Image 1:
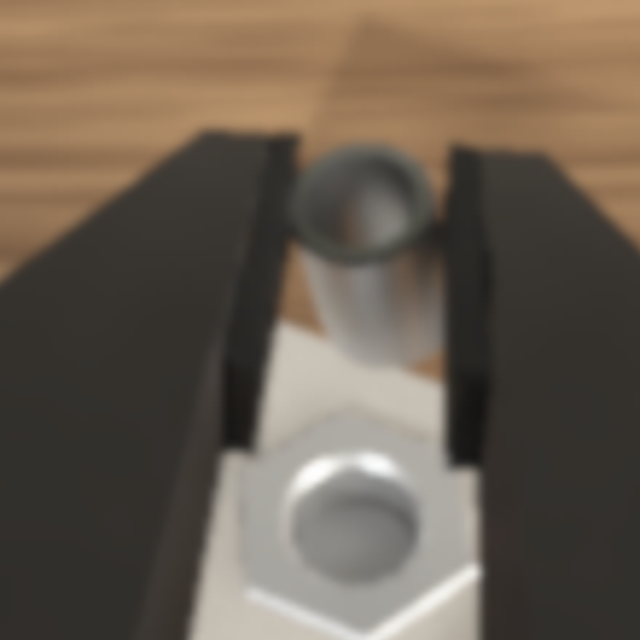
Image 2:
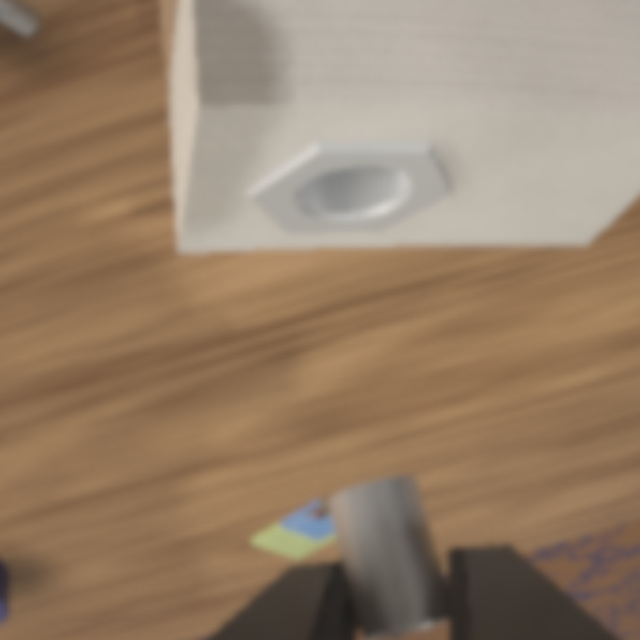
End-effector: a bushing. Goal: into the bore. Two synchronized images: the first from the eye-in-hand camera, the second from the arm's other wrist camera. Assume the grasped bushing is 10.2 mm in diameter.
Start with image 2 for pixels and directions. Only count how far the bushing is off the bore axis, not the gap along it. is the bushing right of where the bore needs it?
no
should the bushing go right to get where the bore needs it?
yes
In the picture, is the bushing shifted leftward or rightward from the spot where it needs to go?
It's shifted leftward.
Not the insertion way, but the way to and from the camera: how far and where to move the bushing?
4 mm closer to the camera
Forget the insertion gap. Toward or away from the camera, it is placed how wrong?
Too far away from the camera
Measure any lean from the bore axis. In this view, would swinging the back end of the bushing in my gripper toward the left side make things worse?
No
